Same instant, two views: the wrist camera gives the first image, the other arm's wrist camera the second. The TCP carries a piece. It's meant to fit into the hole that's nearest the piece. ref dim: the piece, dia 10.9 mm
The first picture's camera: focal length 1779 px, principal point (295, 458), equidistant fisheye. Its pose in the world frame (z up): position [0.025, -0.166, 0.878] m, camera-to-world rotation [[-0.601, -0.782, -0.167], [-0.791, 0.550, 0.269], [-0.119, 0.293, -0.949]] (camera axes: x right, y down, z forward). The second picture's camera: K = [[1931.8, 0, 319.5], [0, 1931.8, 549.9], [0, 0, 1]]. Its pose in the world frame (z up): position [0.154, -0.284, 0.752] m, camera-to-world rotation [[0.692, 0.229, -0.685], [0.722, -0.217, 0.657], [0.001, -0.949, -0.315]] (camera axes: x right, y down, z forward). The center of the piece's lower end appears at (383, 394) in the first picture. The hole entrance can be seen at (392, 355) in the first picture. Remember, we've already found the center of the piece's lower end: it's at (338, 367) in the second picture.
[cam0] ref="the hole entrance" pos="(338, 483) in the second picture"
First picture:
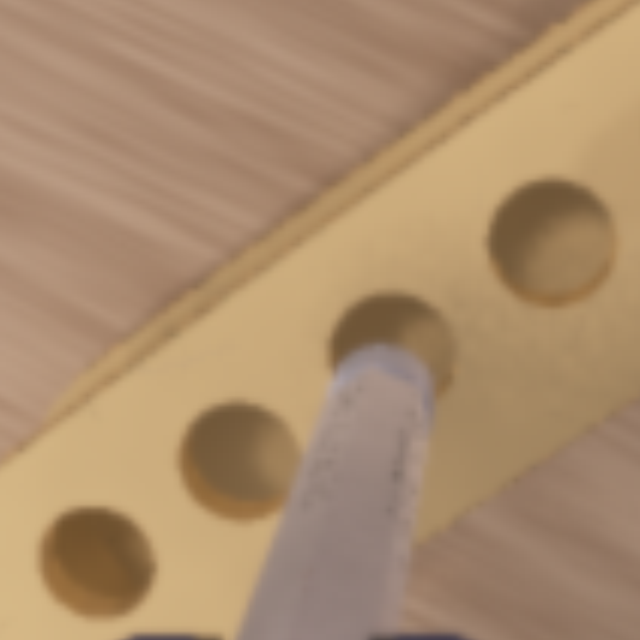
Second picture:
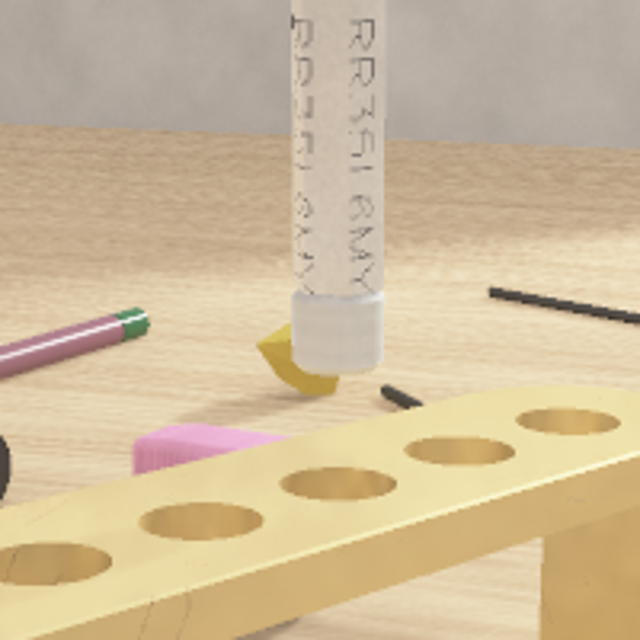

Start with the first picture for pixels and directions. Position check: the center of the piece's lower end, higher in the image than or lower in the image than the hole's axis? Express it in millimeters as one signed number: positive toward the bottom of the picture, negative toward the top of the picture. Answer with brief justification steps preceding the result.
Leading end at (383, 394), hole at (392, 355)
Gap along the axis ≈ 14.1 mm
Pushed straight in, it lands at (392, 361)
Its miss has a component of 6.3 px toward the bottom of the picture
Scale that way ≈ 8.75 px/mm
Offset = 6.3 / 8.75 = 0.7 mm
So: +0.7
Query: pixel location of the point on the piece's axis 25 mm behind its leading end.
(364, 466)
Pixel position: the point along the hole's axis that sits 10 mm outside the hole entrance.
(386, 377)
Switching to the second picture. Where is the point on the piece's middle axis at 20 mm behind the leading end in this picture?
(338, 197)
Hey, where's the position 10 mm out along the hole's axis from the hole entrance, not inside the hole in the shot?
(338, 402)
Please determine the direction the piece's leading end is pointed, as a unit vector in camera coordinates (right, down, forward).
[0.00, 0.95, 0.32]
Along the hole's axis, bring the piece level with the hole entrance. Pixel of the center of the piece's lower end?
(337, 481)
